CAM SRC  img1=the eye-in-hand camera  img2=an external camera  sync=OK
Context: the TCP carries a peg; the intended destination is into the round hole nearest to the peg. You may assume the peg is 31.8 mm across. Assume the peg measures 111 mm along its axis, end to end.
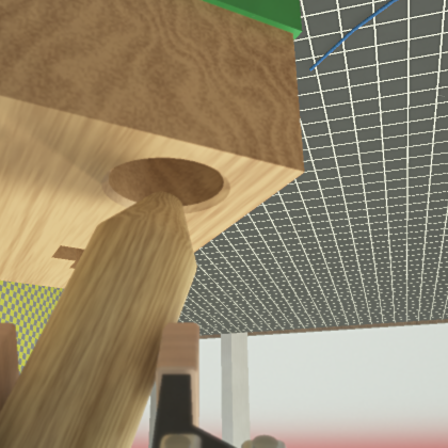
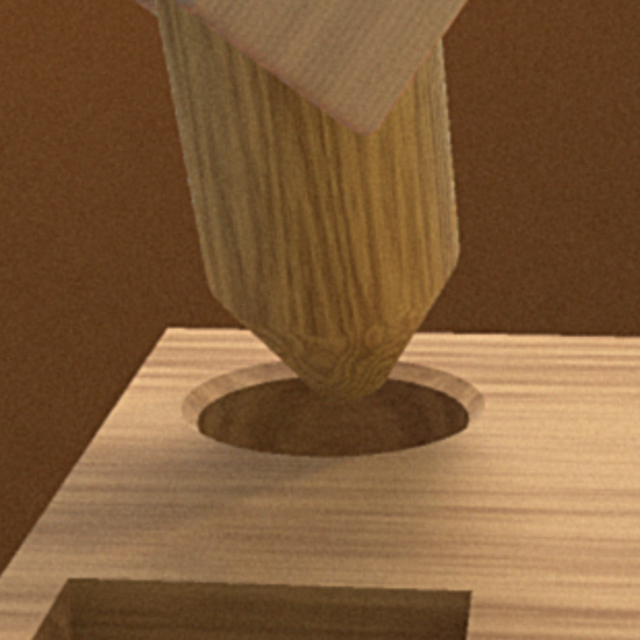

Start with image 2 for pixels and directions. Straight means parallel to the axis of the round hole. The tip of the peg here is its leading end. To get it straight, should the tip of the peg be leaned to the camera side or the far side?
Lean it 20° to the camera side.
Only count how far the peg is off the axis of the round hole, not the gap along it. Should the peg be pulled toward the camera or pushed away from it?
pulled
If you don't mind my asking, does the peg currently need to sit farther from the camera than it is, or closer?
closer
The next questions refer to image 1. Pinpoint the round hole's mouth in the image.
(166, 188)
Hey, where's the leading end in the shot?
(166, 202)
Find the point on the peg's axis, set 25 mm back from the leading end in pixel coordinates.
(137, 269)
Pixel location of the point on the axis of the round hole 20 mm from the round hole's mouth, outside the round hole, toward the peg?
(164, 249)
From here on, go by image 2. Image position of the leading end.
(348, 373)
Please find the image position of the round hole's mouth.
(333, 403)
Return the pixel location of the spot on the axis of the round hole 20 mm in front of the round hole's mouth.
(330, 255)
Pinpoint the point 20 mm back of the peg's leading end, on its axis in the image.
(331, 249)
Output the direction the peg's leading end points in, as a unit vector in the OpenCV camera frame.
[0.10, 0.76, 0.64]
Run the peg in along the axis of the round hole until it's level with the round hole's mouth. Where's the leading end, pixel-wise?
(348, 401)
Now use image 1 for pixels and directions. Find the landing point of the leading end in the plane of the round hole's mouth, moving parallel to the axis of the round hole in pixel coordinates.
(167, 192)
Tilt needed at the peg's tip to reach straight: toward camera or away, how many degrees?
Toward, 11°
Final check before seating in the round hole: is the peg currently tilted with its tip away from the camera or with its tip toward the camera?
It is tilted with its tip 11° away from the camera.
